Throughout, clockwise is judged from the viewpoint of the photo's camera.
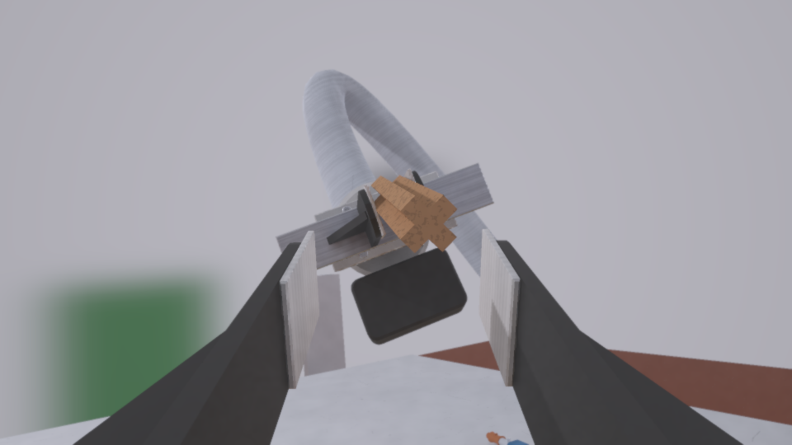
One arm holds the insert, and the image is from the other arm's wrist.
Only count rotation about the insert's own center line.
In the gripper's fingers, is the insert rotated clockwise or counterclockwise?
Counterclockwise
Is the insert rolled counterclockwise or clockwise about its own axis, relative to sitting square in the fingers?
Counterclockwise
